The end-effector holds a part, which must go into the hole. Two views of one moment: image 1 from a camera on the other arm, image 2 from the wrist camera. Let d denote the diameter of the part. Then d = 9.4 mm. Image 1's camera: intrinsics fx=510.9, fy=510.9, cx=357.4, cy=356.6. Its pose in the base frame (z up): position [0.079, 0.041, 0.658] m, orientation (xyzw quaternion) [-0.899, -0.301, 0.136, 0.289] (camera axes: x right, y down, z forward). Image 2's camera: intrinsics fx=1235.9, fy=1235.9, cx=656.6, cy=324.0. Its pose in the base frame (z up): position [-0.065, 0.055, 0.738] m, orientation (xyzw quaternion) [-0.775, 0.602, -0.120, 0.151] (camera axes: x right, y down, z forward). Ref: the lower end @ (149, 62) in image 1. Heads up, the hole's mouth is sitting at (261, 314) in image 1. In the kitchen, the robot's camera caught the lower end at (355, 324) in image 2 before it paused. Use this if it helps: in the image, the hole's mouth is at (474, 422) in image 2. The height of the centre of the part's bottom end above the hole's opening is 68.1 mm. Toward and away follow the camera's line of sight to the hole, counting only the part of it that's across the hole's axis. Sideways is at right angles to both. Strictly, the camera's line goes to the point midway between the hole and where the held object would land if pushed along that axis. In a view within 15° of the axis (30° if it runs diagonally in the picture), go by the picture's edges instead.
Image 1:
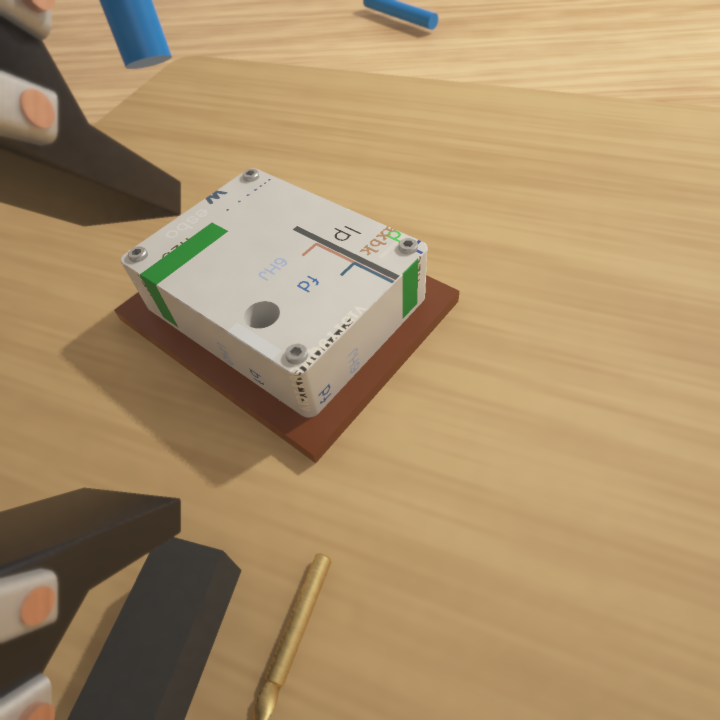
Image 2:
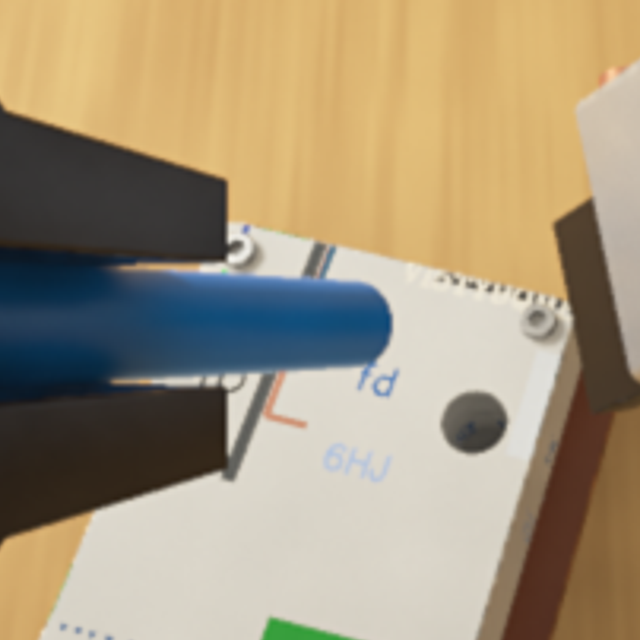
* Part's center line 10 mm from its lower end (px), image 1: (127, 4)
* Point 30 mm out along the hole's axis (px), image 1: (235, 234)
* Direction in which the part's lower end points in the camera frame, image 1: [0.25, 0.88, 0.41]
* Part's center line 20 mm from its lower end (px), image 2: (232, 324)
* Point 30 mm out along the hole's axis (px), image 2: (445, 356)
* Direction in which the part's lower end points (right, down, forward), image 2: [0.33, 0.00, 0.94]
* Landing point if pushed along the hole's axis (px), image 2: (450, 486)
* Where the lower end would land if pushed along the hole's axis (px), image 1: (237, 298)

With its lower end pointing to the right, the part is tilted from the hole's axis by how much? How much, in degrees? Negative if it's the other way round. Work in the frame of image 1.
1

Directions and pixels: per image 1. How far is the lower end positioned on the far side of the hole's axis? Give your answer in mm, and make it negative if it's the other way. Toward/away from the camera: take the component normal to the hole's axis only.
9.9

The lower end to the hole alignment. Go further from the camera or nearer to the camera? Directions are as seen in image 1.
Nearer

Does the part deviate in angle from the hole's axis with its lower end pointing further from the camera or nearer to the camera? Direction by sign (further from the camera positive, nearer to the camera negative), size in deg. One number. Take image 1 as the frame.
-29

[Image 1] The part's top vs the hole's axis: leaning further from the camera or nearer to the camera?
Further

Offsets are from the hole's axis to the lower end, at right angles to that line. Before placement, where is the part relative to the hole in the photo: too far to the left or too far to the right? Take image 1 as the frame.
It's too far to the left.

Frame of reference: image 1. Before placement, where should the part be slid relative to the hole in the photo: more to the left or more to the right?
It should be slid more to the right.

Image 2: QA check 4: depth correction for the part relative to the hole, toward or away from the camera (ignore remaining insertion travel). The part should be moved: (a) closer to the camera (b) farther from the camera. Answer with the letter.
b

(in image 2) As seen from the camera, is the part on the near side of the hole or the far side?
near

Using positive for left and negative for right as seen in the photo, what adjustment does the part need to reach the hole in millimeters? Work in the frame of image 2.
-7.9 mm

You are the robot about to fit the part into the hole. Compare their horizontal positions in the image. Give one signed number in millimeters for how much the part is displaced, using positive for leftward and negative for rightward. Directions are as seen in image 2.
+7.9 mm
